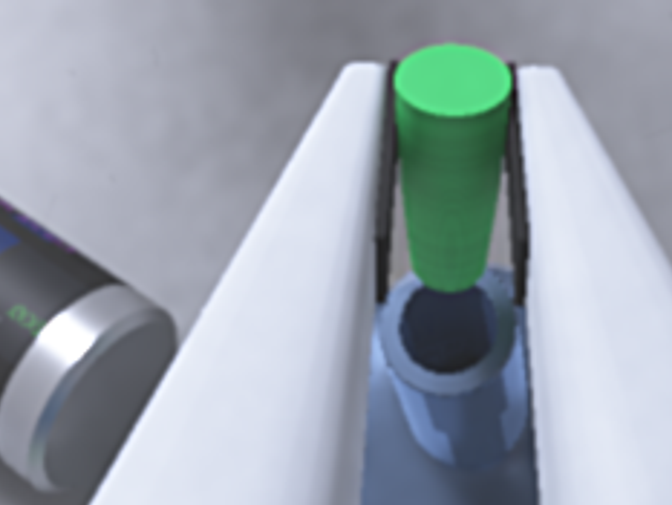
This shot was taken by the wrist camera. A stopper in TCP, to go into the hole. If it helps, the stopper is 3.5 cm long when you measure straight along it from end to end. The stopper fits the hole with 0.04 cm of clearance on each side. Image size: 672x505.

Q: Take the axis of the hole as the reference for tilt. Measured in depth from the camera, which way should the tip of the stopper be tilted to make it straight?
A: Away from the camera
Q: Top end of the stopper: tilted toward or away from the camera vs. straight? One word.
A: away
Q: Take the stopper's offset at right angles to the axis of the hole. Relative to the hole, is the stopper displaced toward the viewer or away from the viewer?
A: Away from the viewer
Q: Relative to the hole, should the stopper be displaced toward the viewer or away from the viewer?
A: Toward the viewer
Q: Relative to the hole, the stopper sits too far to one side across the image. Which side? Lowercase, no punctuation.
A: right
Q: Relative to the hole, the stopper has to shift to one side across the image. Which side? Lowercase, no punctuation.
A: left
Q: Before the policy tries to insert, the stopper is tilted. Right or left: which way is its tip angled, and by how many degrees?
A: Left, 10 degrees
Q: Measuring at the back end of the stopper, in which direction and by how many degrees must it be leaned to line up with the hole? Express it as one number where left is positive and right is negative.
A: +10°
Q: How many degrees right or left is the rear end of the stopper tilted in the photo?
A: 10° right.
